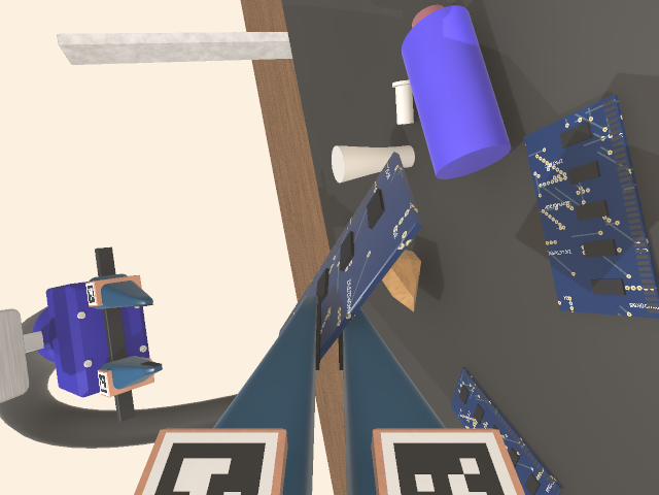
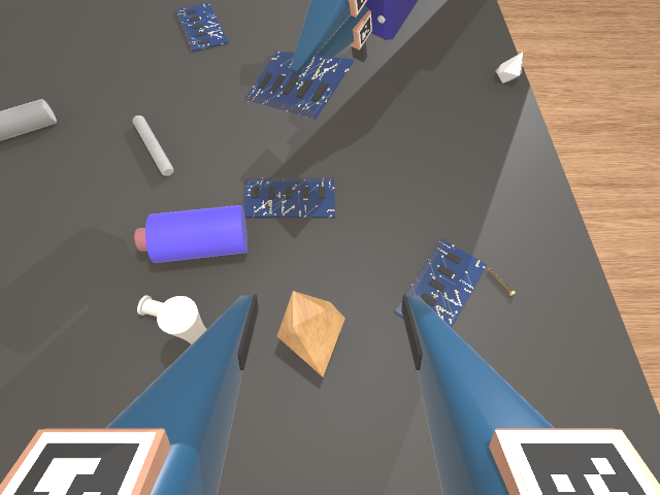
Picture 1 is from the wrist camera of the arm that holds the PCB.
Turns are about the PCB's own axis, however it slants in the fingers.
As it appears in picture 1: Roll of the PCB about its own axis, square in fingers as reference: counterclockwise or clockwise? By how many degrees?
clockwise, 28°

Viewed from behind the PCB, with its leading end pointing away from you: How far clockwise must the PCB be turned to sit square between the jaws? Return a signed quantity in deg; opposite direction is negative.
-28

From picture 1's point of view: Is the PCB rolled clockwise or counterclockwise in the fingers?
clockwise

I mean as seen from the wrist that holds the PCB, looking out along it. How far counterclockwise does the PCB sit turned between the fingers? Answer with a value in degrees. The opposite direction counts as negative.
-28
